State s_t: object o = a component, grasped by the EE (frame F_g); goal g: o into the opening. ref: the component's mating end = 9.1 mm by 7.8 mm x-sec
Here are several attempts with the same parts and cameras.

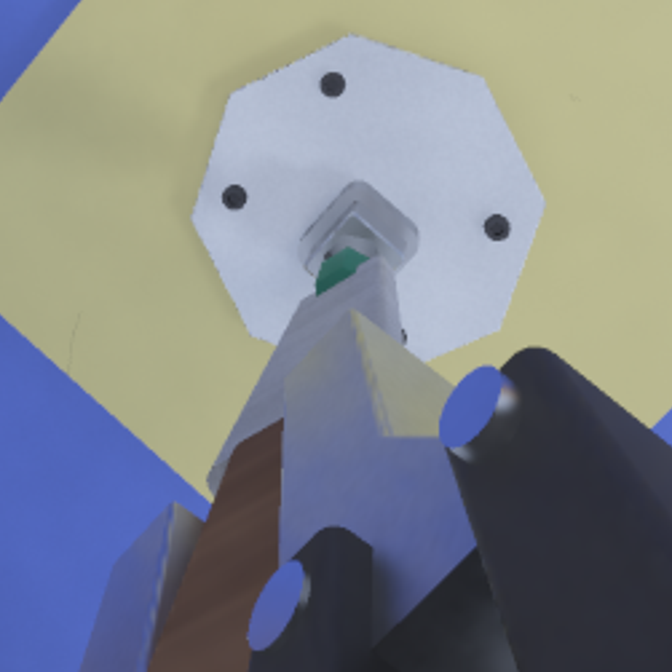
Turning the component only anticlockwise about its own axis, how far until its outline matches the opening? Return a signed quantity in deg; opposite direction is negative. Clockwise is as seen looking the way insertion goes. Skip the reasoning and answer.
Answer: +15.7
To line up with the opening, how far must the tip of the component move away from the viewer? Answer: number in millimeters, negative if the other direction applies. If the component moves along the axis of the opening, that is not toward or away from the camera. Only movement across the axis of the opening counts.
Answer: 0
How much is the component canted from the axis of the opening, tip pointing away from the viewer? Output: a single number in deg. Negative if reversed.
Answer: -0.6
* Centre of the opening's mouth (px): [353, 262]
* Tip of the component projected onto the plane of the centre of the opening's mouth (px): [353, 262]

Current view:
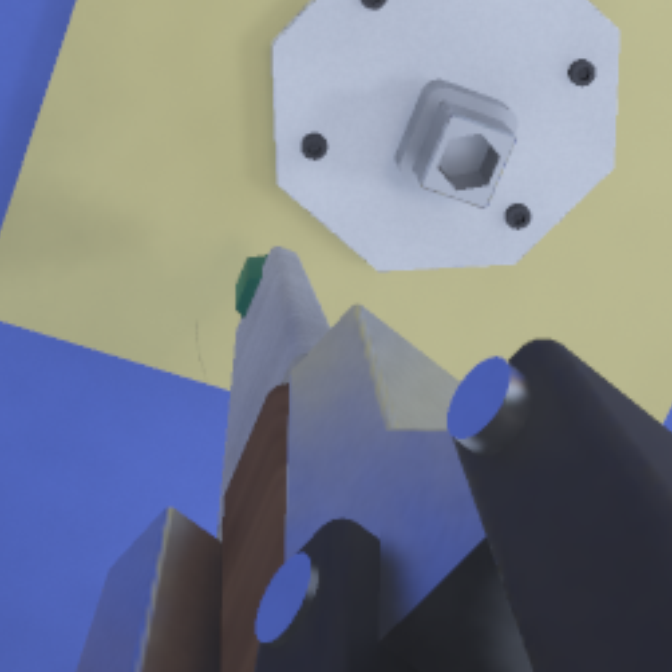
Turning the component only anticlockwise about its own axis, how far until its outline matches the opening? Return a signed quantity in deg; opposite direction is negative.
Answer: +2.6
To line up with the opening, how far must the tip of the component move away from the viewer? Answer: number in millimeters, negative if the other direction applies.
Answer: -9
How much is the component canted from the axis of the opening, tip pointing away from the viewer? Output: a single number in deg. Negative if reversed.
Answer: +5.4
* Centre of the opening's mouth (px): [468, 162]
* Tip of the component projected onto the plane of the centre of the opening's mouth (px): [265, 278]

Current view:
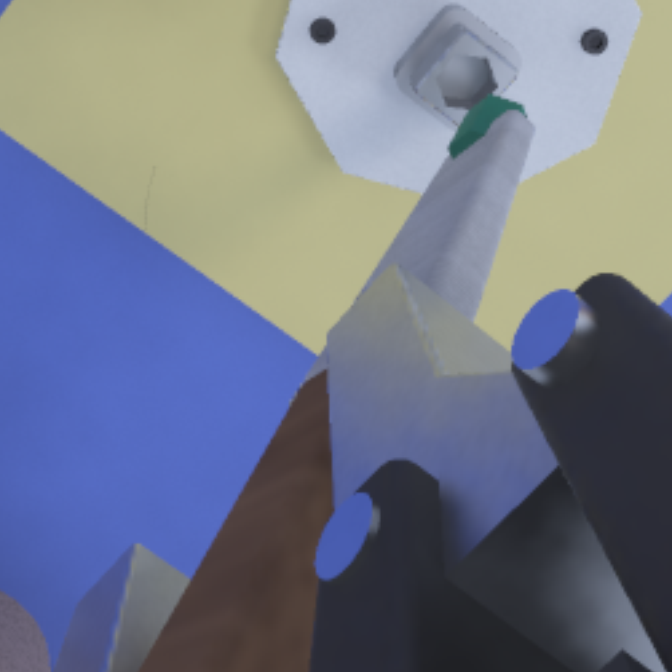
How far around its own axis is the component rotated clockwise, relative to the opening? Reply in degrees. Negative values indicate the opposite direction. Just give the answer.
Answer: +1.8
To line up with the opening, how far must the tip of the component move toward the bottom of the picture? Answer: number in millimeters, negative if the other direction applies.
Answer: -2
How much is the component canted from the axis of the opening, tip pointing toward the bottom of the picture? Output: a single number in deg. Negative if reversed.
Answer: -17.5
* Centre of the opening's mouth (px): [466, 82]
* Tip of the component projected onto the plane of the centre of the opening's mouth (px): [480, 93]

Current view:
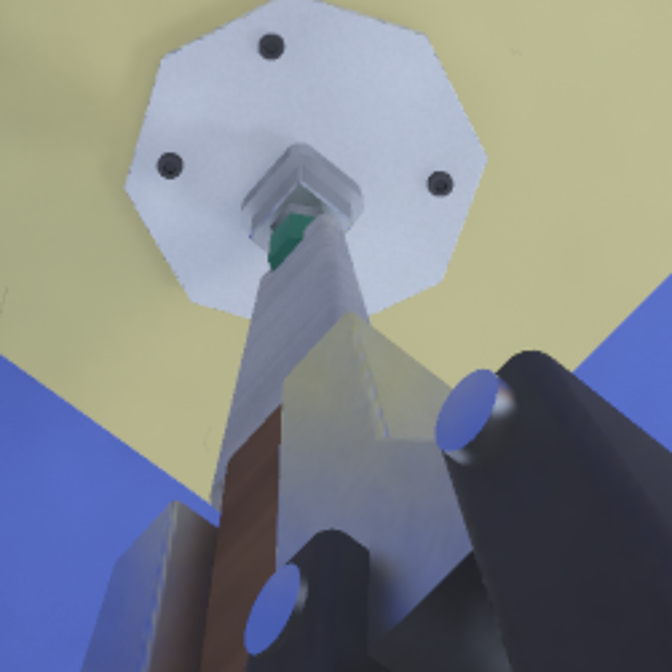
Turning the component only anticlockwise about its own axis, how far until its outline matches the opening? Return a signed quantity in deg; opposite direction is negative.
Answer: 0.0
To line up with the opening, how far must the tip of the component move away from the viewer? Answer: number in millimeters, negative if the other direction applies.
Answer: 0
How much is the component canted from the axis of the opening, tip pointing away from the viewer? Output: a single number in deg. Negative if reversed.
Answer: 0.0
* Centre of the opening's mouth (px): [301, 231]
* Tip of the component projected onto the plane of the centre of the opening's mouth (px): [301, 231]
